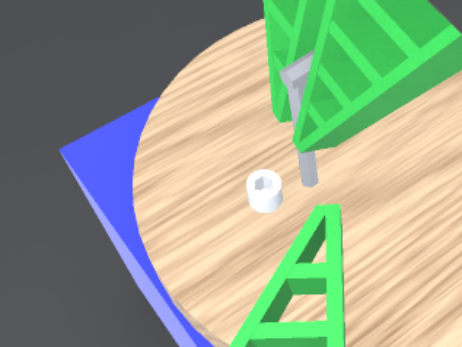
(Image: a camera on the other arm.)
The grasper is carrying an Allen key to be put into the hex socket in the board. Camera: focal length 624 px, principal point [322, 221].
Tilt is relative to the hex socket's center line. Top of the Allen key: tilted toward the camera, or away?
Away
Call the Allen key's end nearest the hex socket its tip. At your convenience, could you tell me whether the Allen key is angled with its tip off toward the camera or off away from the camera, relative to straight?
Toward
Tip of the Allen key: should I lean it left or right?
Left.
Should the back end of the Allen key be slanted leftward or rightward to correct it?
It should be slanted rightward.
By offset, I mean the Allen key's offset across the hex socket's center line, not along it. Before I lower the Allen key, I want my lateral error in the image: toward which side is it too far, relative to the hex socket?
The right.
